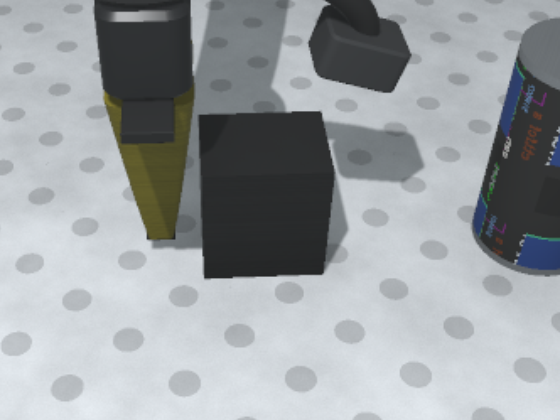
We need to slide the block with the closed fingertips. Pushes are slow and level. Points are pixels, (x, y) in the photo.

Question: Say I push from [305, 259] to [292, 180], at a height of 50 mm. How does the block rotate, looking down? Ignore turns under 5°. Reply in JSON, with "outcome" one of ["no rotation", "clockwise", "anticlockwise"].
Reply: {"outcome": "anticlockwise"}

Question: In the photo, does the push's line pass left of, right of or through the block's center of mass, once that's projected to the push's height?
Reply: Right of it

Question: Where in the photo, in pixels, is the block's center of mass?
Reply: [261, 195]

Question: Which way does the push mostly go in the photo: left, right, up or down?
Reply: up
